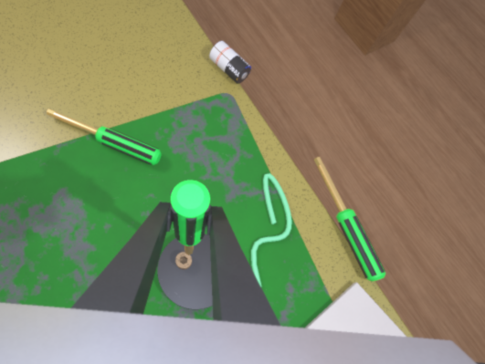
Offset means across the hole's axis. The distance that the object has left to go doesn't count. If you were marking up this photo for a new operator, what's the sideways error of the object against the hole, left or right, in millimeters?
Right, 5 mm
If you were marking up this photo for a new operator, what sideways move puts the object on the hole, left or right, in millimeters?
Left, 5 mm
